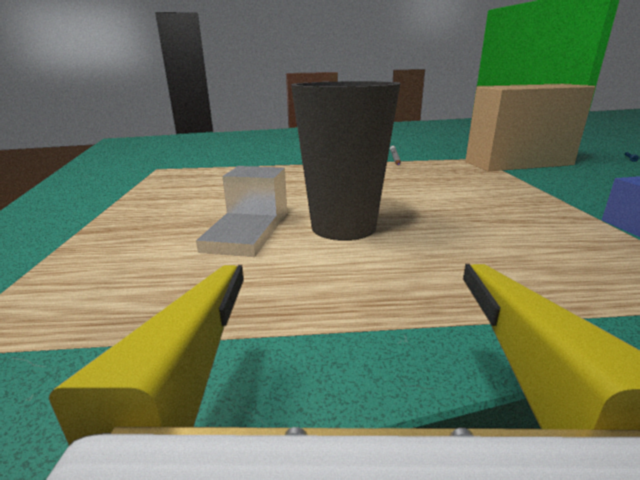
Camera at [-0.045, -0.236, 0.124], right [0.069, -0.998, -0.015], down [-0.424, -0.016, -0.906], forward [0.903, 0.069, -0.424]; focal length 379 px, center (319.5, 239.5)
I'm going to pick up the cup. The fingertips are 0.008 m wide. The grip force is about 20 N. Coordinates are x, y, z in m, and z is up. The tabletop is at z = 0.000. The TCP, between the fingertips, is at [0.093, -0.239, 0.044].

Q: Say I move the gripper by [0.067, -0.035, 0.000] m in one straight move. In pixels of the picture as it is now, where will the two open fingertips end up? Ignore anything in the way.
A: [332, 214] and [493, 213]

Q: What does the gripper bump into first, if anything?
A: Nothing

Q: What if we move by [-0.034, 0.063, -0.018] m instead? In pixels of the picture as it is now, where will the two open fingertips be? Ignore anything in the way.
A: [58, 355] and [305, 355]

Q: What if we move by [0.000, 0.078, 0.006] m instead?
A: [63, 256] and [276, 255]

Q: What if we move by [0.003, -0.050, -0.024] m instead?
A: [361, 317] and [571, 317]

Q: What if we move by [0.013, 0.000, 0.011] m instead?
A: [248, 235] and [458, 234]
